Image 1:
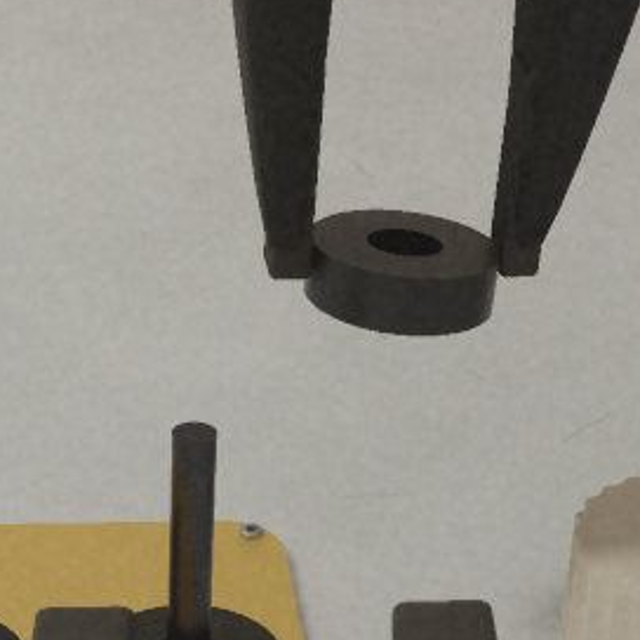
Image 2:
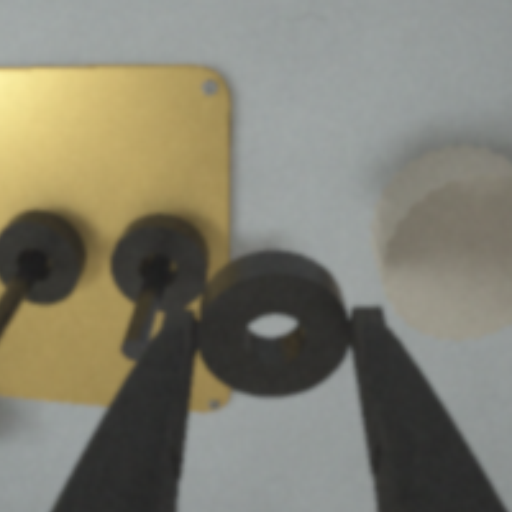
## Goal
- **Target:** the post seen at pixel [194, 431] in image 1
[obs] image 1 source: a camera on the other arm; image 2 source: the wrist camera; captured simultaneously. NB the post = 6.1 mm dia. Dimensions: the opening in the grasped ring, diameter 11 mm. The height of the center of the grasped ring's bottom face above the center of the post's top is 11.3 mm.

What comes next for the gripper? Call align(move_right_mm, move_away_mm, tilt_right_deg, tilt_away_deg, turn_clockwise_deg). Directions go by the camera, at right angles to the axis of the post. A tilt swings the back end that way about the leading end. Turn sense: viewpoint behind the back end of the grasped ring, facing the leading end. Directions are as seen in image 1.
align(-27.3, -23.3, -3, 0, 0)
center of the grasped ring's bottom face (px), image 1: [397, 298]
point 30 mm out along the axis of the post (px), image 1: [200, 222]
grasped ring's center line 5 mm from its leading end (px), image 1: [401, 266]
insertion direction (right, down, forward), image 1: [-0.05, 0.93, 0.38]
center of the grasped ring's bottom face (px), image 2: [271, 313]
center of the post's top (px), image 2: [133, 350]
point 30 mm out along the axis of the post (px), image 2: [105, 448]
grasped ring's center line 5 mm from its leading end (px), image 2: [273, 328]
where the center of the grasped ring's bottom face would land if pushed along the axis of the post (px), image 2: [271, 281]
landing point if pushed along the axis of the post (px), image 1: [392, 370]
